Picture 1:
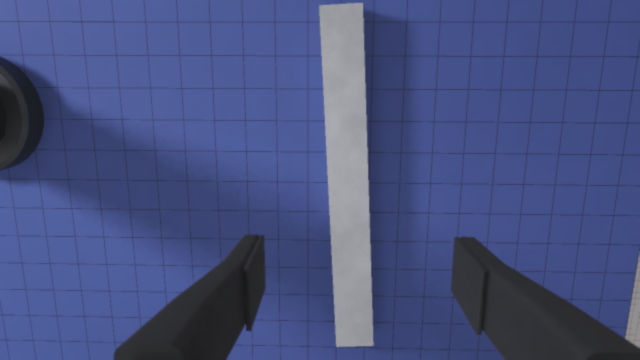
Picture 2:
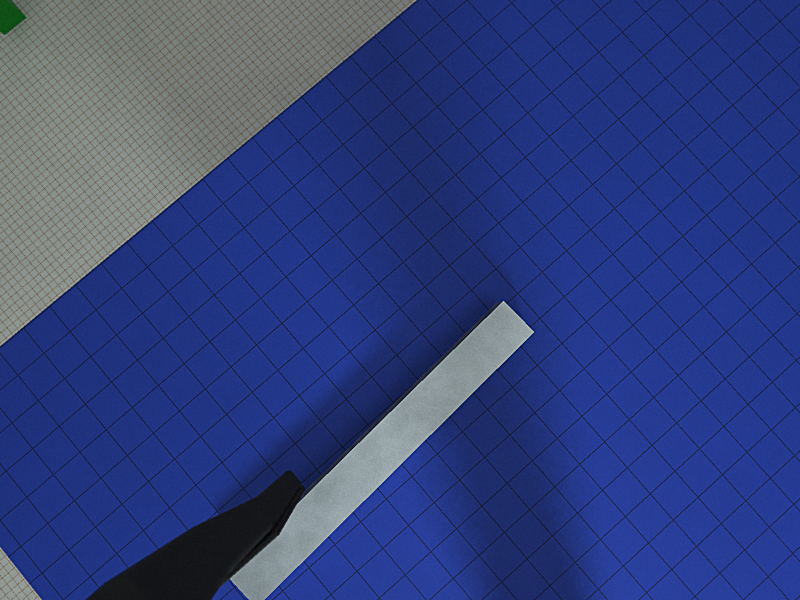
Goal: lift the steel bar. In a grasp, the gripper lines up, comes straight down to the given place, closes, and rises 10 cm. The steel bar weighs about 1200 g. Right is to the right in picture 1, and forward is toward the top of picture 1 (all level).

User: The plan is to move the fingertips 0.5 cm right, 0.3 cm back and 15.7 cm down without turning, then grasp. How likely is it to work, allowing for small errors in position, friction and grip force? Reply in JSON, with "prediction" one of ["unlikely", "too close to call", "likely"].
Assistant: {"prediction": "too close to call"}
